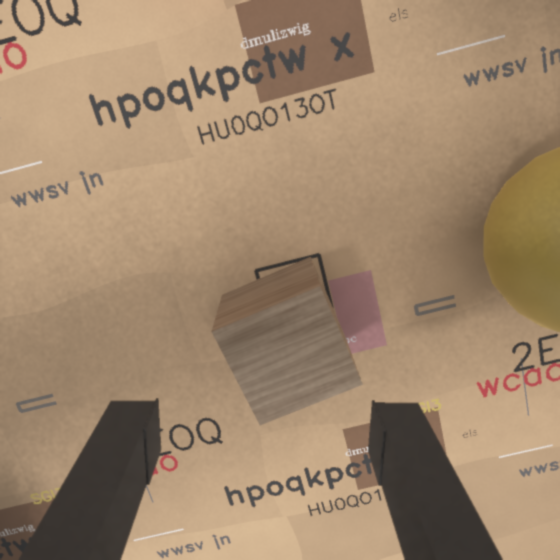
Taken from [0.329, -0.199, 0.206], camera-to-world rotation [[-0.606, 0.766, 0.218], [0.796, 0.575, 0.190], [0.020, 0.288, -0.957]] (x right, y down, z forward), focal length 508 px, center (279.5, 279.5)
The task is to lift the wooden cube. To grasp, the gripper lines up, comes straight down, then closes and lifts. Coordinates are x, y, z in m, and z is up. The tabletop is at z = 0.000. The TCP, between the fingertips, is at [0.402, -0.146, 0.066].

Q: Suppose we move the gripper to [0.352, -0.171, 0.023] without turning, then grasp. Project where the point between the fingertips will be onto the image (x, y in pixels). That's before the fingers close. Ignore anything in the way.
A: [294, 226]

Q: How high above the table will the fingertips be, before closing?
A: 0.023 m

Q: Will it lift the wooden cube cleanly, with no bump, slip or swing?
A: No

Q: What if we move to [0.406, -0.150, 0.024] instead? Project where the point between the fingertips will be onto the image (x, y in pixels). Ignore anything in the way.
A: [253, 367]

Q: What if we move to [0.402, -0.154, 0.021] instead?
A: [250, 351]
